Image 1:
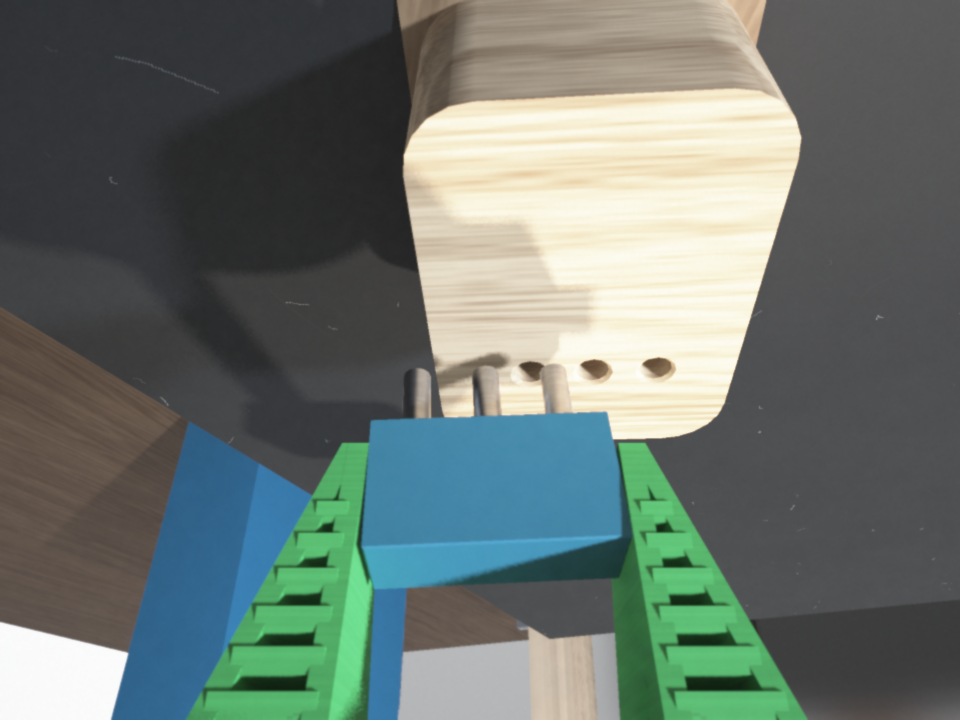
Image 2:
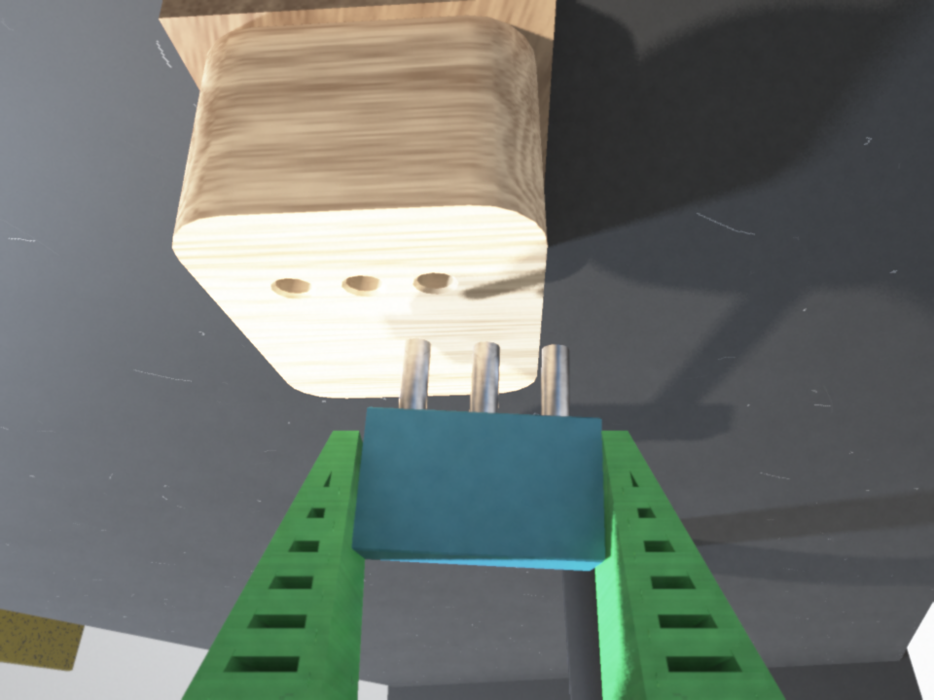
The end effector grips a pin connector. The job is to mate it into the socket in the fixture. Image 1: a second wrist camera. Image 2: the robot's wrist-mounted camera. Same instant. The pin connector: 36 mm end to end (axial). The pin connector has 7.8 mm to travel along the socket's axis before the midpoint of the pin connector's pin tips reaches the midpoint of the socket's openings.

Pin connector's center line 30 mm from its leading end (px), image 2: [479, 521]
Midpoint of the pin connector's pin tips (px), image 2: [486, 346]
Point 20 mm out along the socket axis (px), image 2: [357, 399]

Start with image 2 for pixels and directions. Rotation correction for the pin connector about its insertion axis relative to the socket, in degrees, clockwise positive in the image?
-3

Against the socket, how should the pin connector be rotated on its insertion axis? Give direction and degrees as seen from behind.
Anticlockwise 3°
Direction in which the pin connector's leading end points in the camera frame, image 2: [0.05, -0.92, 0.39]
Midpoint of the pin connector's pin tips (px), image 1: [485, 374]
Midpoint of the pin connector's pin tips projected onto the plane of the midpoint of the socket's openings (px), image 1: [485, 342]
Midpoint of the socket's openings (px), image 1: [592, 372]
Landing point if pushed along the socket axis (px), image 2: [485, 306]
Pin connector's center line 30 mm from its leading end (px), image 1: [495, 526]
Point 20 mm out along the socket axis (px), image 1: [603, 459]

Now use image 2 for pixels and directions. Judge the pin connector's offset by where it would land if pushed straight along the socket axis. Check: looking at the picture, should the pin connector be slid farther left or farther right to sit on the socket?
Farther left

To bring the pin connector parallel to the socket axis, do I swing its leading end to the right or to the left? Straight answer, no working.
Left

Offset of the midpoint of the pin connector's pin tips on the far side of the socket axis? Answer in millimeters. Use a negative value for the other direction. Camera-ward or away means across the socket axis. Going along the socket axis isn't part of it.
6.6

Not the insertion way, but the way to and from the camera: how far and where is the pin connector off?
6.6 mm too far from the camera
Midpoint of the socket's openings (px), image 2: [364, 286]

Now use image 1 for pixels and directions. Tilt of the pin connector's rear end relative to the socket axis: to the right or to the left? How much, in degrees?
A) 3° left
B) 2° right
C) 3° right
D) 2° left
C

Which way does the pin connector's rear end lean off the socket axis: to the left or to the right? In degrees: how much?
Right, 3°
